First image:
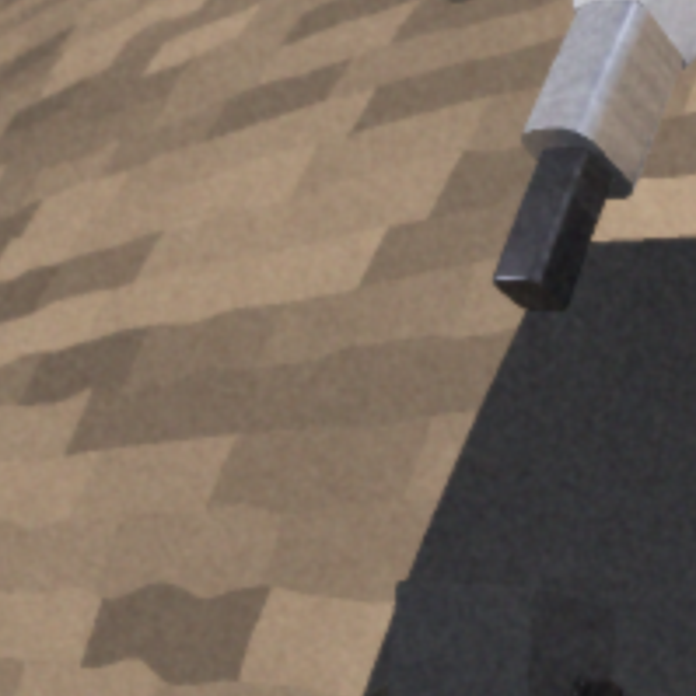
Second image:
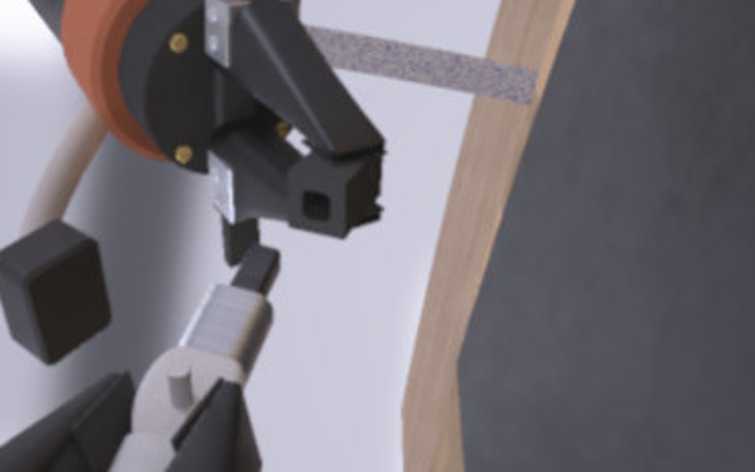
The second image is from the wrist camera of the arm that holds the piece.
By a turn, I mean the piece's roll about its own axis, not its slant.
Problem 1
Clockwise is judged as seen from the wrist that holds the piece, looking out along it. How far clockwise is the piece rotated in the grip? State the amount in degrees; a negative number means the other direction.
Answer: 18
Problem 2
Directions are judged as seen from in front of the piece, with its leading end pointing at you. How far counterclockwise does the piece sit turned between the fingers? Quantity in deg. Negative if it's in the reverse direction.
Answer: 18
